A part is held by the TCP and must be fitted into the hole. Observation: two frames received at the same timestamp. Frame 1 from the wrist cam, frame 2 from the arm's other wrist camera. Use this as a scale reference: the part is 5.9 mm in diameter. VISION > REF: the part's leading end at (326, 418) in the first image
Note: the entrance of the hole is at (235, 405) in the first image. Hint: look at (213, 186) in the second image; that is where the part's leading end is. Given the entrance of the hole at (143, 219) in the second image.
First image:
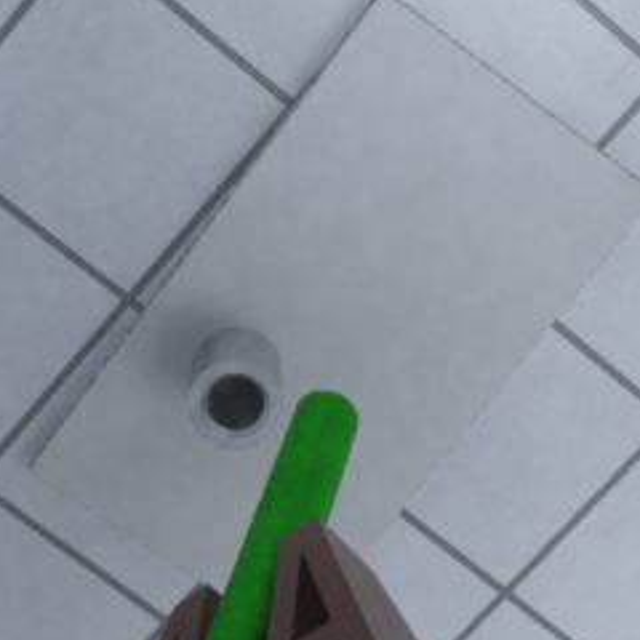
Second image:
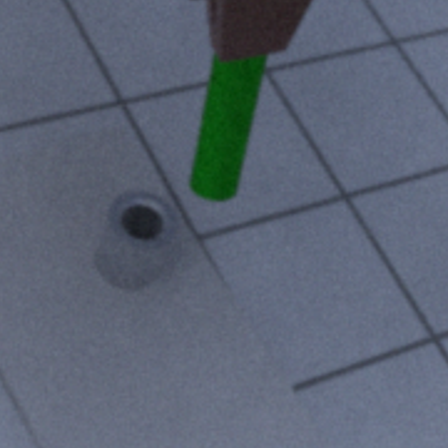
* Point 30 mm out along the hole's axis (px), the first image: (228, 531)
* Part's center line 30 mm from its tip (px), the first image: (249, 637)
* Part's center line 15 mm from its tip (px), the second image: (235, 77)
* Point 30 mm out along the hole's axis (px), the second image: (196, 74)
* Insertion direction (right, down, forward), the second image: [-0.21, 0.50, 0.84]
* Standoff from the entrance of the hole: 23.3 mm
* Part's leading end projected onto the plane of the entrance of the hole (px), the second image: (168, 288)
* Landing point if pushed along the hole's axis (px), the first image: (318, 334)
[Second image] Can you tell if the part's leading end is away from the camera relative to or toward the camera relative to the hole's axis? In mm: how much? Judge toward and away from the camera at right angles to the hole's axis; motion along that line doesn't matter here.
Toward, 9.6 mm
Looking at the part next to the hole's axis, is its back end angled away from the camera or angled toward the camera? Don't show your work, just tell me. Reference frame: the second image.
Away
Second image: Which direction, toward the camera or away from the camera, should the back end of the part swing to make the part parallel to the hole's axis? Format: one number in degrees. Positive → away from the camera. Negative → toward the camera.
-14
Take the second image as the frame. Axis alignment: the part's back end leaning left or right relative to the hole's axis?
Left
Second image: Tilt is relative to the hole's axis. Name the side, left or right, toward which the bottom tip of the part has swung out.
right
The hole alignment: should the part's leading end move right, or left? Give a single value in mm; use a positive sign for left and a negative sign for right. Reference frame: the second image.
+6.9
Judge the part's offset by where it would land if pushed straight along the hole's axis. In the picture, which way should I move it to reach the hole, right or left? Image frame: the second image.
left
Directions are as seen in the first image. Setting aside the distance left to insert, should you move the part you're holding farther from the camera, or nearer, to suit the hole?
Farther
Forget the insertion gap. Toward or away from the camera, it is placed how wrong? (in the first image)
Too much toward the camera
